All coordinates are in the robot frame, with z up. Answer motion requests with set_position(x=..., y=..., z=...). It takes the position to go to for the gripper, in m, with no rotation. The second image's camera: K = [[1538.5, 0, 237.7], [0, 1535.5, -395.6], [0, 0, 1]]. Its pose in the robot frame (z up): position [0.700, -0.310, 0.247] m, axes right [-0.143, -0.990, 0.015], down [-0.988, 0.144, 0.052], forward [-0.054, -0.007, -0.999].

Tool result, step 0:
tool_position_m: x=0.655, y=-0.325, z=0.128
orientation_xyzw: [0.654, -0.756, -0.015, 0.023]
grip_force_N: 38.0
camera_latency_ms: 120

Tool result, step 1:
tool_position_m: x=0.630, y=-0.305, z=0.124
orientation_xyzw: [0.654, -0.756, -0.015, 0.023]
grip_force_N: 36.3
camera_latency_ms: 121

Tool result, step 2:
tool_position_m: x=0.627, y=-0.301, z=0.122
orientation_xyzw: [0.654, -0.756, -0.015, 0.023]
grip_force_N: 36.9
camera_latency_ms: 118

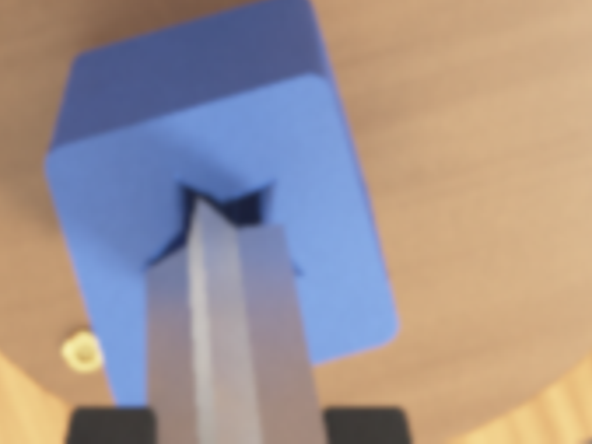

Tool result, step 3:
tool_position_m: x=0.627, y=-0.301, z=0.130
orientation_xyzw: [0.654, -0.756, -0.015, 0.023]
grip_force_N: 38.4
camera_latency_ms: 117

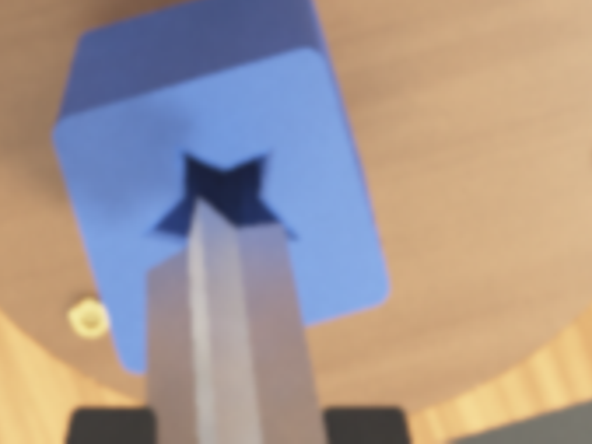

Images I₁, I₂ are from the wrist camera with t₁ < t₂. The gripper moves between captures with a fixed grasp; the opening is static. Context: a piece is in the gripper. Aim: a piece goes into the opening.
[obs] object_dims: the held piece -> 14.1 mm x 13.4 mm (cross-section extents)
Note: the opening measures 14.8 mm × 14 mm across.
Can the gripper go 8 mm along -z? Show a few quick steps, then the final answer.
Now at x=0.627, y=-0.301, z=0.130
Move by x=0.000, y=0.000, z=-0.008
x: 0.627 + 0.000 = 0.627
y: -0.301 + 0.000 = -0.301
z: 0.130 - 0.008 = 0.122
=> set_position(x=0.627, y=-0.301, z=0.122)
